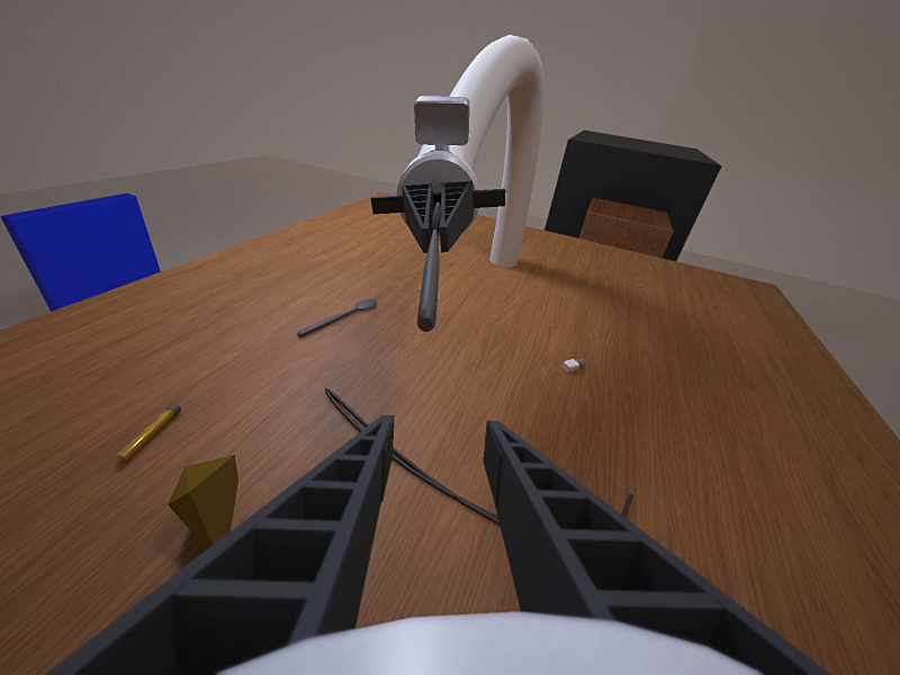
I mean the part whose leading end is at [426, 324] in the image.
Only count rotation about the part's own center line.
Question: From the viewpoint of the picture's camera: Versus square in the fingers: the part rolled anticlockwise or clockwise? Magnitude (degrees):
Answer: clockwise, 10 degrees

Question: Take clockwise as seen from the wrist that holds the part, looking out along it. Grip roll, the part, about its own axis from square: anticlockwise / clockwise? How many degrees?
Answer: anticlockwise, 10 degrees

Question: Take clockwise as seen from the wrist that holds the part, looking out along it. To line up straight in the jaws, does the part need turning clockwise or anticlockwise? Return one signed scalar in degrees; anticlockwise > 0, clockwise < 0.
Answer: -10

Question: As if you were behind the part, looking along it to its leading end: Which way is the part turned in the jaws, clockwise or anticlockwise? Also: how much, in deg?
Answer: anticlockwise, 10 degrees
